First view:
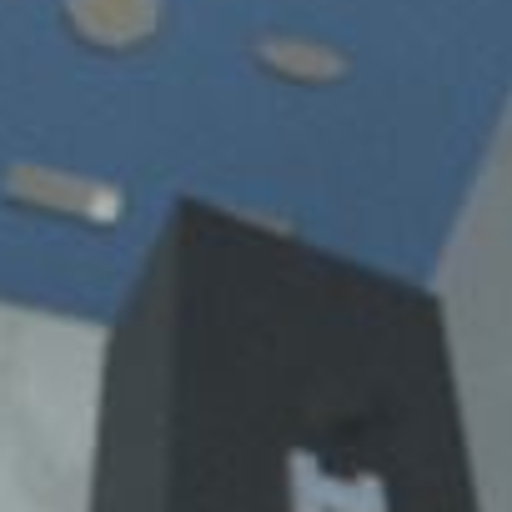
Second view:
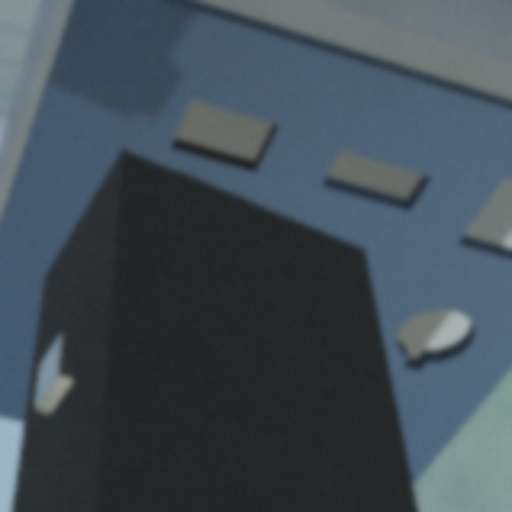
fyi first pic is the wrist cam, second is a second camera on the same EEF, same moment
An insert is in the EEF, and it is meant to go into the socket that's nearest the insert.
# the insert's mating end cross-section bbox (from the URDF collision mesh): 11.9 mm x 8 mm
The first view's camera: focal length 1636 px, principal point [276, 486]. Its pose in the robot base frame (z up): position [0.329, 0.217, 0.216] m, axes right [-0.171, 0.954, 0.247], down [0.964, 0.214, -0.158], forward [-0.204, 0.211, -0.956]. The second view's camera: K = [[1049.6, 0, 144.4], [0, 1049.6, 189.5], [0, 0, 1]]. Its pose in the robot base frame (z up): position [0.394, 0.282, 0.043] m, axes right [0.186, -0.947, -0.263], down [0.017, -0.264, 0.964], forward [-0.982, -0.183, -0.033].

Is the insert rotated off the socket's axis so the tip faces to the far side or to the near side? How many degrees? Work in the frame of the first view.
0°

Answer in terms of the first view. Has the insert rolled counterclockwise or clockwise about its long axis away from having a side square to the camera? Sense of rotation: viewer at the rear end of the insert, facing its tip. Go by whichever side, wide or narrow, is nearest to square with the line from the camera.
Clockwise

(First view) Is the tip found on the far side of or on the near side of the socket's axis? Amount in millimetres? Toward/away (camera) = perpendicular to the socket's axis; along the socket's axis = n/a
Near side, 2.8 mm

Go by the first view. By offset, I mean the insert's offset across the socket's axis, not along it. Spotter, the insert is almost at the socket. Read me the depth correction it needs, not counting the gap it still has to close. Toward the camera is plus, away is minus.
-2.8 mm

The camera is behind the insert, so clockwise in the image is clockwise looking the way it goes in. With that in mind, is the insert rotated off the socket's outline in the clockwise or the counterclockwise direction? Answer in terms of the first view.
It's rotated off in the clockwise direction.

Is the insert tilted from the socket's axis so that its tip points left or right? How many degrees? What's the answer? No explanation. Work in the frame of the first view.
0°

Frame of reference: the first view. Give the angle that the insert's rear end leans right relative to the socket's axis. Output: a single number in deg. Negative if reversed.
0
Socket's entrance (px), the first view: [240, 243]
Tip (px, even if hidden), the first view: [268, 270]
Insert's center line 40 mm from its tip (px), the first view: [277, 491]
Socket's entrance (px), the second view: [224, 137]
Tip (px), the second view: [200, 205]
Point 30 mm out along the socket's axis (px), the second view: [233, 298]
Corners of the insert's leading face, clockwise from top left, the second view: [174, 168], [255, 201], [225, 241], [146, 210]
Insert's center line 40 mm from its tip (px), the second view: [207, 472]
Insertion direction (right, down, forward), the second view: [0.02, -0.63, 0.78]
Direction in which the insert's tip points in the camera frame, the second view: [0.02, -0.63, 0.78]
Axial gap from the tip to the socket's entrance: 10.9 mm
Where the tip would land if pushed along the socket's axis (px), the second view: [199, 153]
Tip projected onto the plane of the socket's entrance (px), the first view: [266, 222]

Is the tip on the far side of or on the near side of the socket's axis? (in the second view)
Far side
